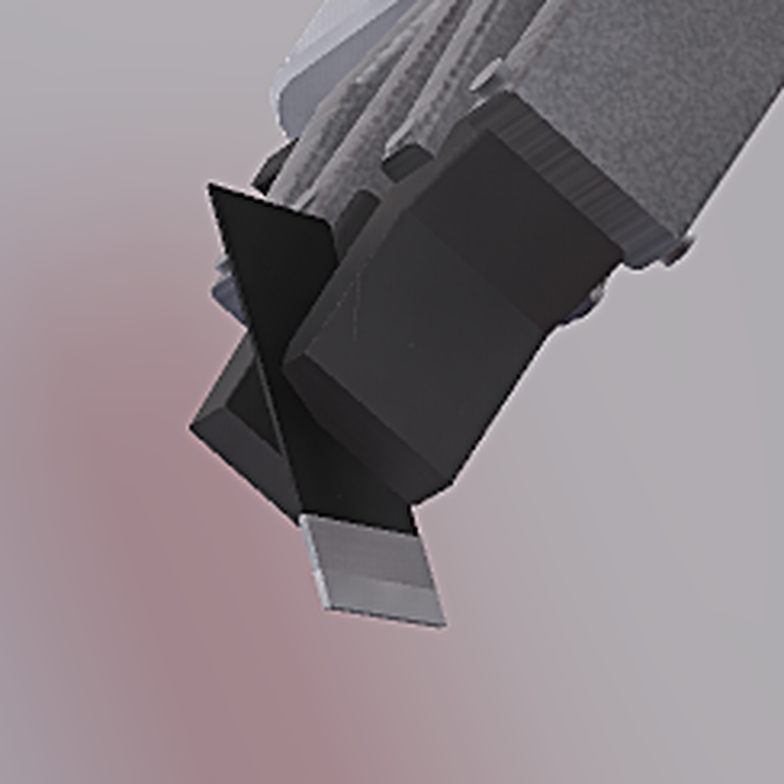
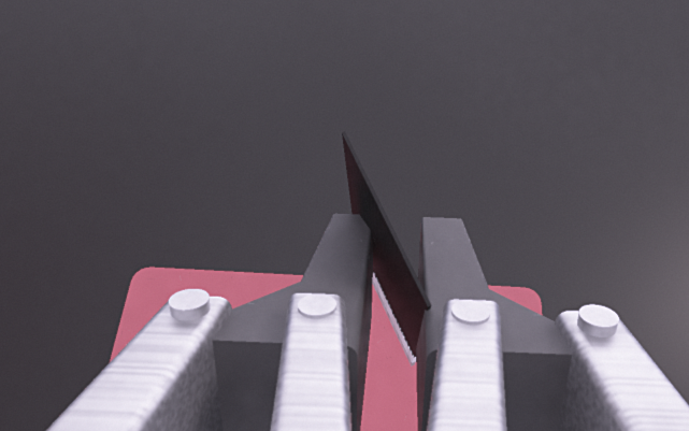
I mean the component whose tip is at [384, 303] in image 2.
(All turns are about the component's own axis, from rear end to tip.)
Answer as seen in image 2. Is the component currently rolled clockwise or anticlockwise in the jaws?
Anticlockwise
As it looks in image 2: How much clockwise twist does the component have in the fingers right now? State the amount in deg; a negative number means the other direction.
-27
